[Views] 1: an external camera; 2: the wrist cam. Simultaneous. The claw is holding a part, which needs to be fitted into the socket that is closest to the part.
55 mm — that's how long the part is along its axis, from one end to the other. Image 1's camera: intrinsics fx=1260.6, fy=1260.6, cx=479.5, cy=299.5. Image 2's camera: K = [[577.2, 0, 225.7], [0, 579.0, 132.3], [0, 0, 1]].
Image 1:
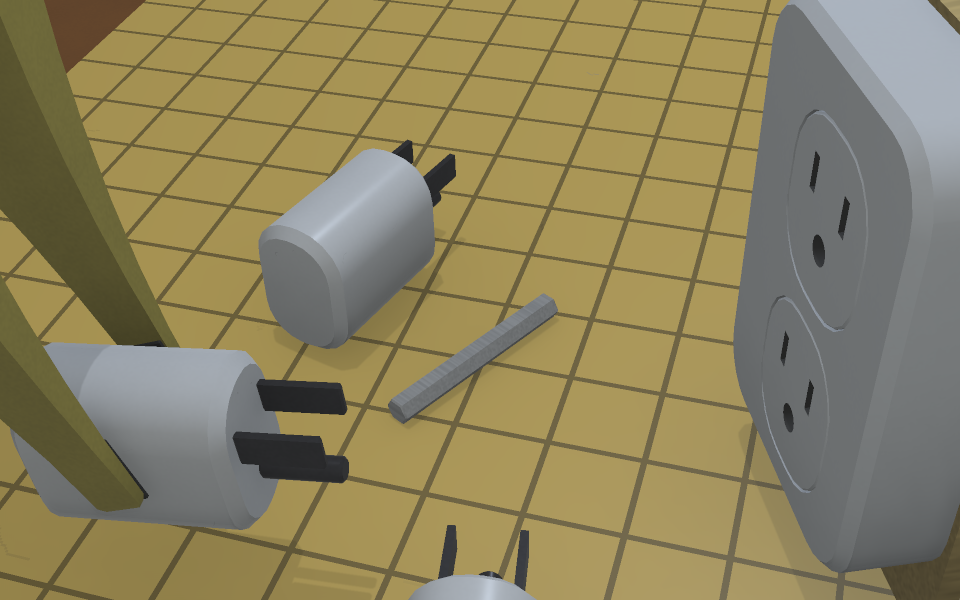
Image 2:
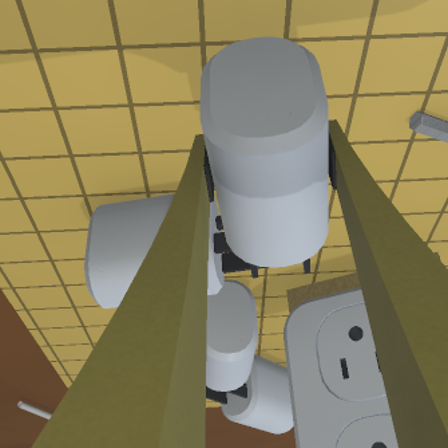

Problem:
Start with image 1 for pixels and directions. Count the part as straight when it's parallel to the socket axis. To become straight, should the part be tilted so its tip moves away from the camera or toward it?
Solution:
It should be tilted so its tip moves away from the camera.

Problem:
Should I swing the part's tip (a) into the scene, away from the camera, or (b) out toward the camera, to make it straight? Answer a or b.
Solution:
a

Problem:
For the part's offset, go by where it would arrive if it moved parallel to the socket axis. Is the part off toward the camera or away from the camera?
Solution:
away from the camera

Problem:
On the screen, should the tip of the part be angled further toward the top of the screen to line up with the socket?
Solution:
Yes
